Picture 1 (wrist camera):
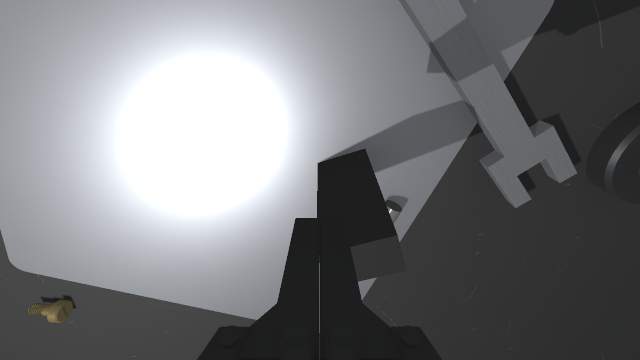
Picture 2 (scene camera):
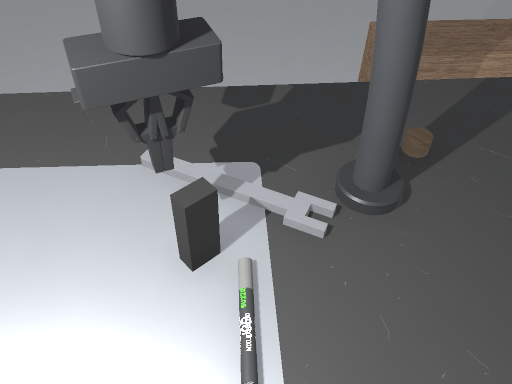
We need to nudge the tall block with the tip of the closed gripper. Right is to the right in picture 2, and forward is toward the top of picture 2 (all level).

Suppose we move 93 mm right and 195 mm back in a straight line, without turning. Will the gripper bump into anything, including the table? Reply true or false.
false
